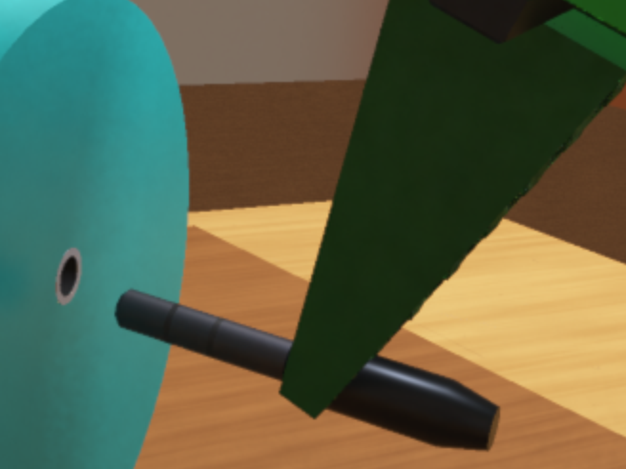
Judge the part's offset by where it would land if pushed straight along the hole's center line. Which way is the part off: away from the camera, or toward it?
away

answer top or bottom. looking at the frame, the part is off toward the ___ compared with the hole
bottom

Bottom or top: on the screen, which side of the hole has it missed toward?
bottom

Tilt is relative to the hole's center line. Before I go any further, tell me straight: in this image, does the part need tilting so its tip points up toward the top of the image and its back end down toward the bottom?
No

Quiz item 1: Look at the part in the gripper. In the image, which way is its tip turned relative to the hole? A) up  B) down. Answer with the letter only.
A
